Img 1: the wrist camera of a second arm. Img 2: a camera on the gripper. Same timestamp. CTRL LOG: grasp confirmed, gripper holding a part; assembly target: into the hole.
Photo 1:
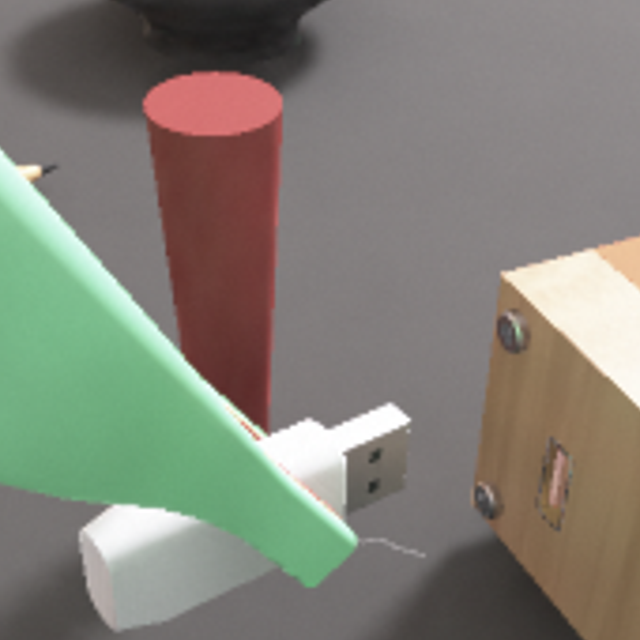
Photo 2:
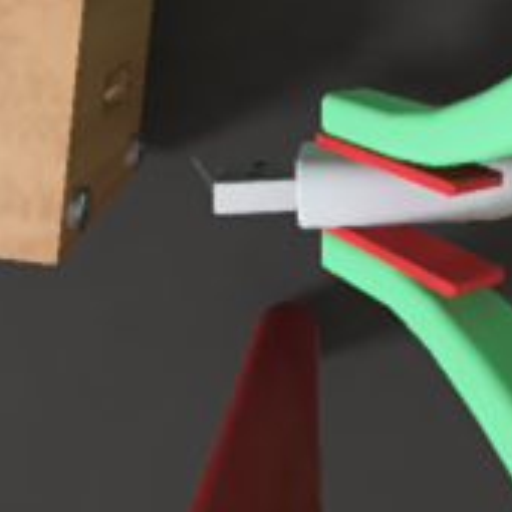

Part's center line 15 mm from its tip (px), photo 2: (321, 181)
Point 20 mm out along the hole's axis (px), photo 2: (246, 101)
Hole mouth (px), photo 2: (116, 87)
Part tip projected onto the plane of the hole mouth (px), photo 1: (510, 411)
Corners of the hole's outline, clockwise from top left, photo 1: (551, 439), (571, 461), (557, 529), (538, 507)
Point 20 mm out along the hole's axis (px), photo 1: (425, 528)
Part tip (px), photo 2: (220, 186)
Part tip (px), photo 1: (398, 446)
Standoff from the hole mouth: 17.7 mm
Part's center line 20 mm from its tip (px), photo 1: (274, 502)
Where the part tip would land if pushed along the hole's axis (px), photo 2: (101, 173)
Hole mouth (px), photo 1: (554, 485)
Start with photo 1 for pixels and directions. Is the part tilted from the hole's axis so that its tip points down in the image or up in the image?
Up
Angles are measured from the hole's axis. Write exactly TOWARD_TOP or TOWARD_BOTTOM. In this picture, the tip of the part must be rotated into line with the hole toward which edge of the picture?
TOWARD_BOTTOM
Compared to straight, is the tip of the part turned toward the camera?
No
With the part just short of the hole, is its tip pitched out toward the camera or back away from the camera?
Back away from the camera
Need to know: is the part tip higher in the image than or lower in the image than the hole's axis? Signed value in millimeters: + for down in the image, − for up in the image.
-11.4
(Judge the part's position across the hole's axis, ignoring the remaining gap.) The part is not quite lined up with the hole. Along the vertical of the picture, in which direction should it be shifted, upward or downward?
Downward
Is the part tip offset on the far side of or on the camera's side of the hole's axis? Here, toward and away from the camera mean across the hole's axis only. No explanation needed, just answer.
Far side
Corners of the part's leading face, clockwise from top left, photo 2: (225, 160), (227, 190), (214, 215), (212, 183)
